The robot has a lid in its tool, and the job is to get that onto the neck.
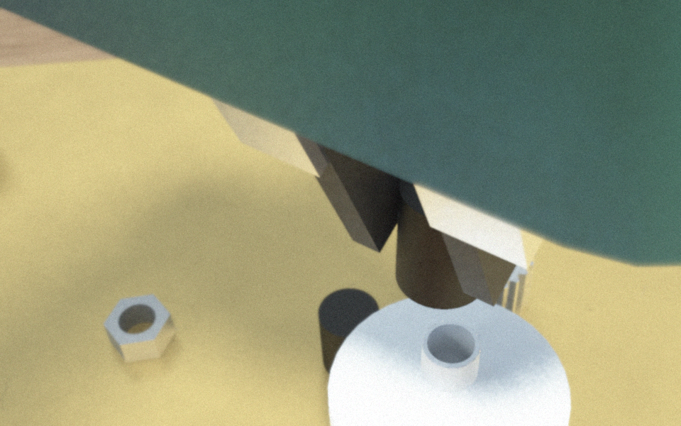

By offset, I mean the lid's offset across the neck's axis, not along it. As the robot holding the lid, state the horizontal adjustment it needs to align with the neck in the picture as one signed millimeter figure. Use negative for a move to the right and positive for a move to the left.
-3.1 mm
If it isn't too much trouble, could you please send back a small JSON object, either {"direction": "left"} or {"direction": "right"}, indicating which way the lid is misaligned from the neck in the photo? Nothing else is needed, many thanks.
{"direction": "left"}
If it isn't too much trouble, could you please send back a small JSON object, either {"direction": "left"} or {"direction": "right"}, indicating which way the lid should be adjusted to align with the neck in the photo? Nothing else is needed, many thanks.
{"direction": "right"}
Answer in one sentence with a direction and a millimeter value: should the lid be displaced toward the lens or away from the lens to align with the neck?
It should be displaced 0.9 mm toward the lens.
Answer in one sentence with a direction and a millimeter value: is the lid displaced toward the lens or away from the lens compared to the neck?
It is displaced 0.9 mm away from the lens.
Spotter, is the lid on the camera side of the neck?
No
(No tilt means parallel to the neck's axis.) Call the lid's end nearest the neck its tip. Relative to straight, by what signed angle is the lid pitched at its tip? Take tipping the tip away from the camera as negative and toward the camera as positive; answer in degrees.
+4°
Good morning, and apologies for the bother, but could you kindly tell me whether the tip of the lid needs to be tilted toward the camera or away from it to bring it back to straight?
Away
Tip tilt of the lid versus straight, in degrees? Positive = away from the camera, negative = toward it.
-4°
